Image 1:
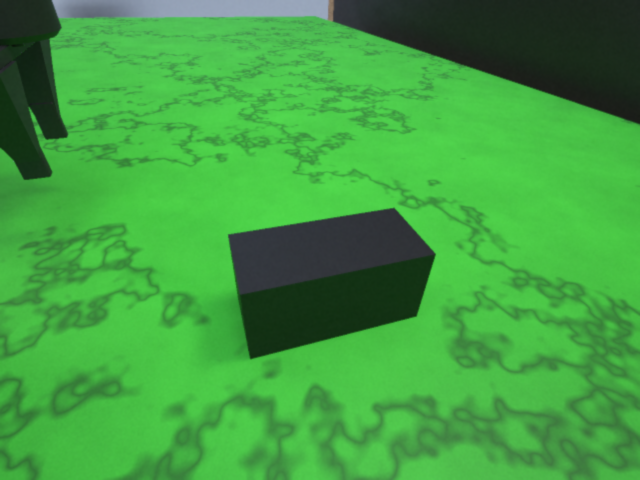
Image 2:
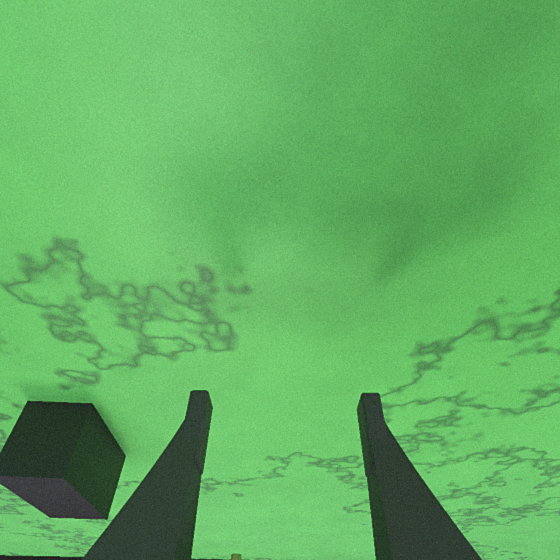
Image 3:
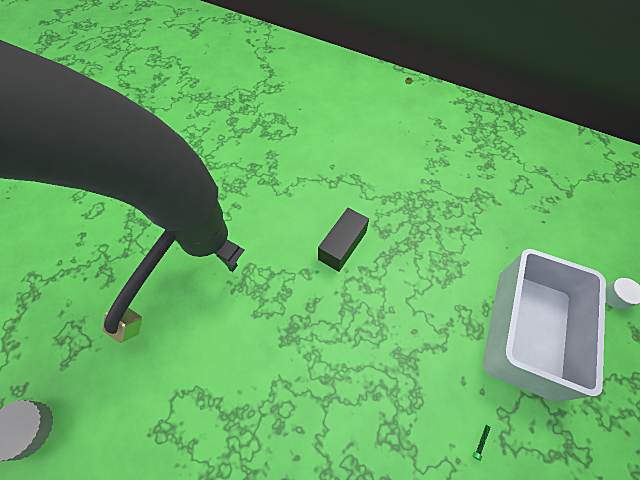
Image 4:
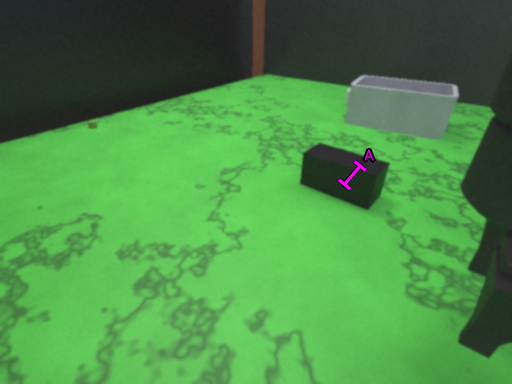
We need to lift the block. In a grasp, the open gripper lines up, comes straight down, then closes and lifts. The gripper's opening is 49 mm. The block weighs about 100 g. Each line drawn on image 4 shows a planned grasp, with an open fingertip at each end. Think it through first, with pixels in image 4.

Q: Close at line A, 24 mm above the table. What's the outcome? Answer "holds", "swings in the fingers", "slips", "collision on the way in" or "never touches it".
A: Open fingertips: [344, 184] and [360, 166]
Way in: clear.
The fingers overlap it by 16 mm from their tips.
Width at the pads: 37 mm
Once gripped, the pads press on it about 5° from head-on.
Weight: about 100 g
Center of mass: [342, 174], 12 mm horizontally from the middle of where it's gripped
The pads can hold that.
Answer: holds
